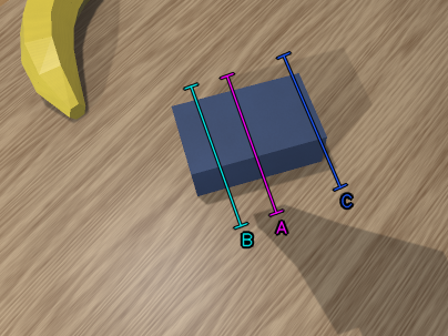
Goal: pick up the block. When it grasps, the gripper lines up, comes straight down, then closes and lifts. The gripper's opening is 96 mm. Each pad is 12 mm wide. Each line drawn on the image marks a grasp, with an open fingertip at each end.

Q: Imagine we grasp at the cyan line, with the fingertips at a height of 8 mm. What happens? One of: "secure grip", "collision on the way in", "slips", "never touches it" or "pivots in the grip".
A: secure grip
